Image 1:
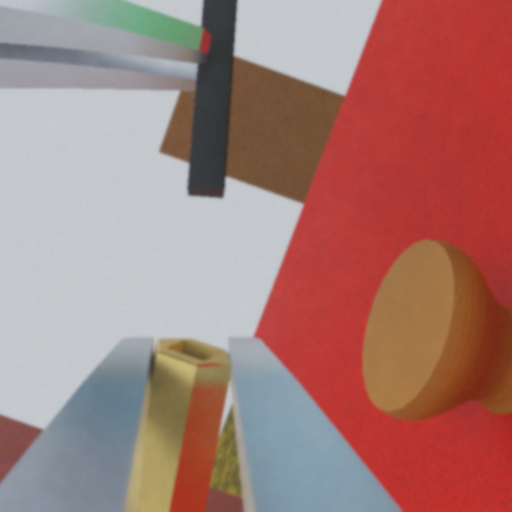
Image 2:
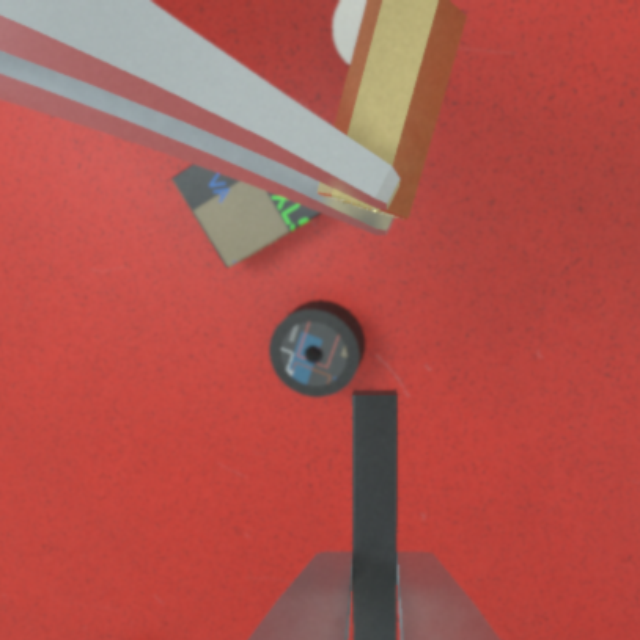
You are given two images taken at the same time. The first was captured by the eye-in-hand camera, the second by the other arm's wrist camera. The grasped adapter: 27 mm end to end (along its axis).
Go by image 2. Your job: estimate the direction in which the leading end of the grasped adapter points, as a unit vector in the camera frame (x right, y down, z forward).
[-0.28, 0.94, 0.20]

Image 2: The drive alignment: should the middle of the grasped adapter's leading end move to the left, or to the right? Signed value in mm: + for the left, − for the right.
-1.8

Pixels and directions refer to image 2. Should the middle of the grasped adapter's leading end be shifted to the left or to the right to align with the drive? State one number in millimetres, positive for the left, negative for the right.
-1.8

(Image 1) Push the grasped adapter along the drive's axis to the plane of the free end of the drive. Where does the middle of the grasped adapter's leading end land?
[205, 189]

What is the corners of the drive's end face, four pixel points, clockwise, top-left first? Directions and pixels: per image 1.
[186, 186], [225, 189], [223, 198], [187, 195]

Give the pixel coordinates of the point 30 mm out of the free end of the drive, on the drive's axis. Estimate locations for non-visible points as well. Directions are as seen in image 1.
[191, 377]

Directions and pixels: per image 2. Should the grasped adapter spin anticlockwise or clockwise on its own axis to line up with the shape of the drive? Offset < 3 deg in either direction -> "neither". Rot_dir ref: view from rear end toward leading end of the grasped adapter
Clockwise

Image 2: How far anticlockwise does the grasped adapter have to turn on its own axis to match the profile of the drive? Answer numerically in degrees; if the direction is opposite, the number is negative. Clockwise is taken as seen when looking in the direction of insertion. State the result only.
-23

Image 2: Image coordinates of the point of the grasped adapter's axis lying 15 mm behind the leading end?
[392, 96]

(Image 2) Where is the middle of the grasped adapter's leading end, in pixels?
[362, 207]

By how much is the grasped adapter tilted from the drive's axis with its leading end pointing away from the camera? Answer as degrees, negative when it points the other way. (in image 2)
7

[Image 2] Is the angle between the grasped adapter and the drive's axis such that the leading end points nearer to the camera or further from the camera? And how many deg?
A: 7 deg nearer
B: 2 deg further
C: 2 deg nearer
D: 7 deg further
D

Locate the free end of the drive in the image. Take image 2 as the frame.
[374, 392]

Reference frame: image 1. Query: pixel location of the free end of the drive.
[205, 192]

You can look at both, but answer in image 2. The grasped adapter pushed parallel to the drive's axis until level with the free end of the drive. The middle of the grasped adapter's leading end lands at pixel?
[362, 392]

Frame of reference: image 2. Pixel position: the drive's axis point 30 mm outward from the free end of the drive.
[374, 176]

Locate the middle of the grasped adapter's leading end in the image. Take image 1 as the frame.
[193, 350]

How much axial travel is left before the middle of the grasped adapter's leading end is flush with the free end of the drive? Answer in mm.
25.9 mm

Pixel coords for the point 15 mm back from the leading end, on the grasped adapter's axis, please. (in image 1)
[175, 444]

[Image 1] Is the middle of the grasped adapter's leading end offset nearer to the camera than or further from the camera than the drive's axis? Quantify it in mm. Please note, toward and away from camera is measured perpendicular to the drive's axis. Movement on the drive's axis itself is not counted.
1.8 mm nearer
